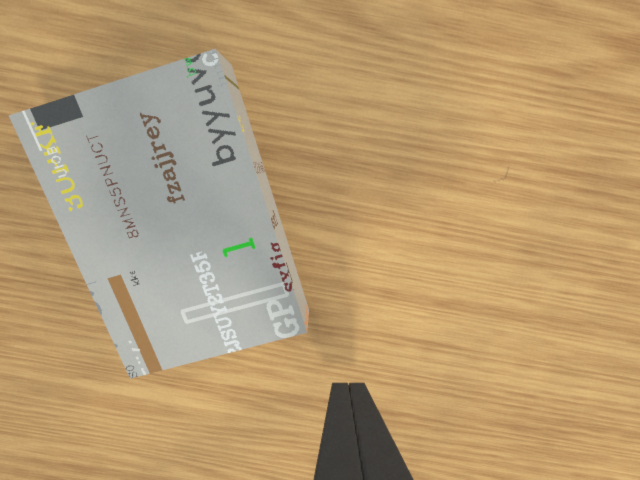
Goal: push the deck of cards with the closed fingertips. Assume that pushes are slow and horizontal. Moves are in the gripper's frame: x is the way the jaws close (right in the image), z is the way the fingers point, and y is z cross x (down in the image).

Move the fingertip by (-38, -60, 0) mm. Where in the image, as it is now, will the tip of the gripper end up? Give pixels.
(238, 241)

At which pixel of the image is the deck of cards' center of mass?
(179, 226)

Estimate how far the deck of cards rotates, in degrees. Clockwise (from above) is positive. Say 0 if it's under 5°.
-15

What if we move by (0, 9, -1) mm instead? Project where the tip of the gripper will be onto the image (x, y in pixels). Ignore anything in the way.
(347, 417)

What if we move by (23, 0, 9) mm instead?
(403, 380)
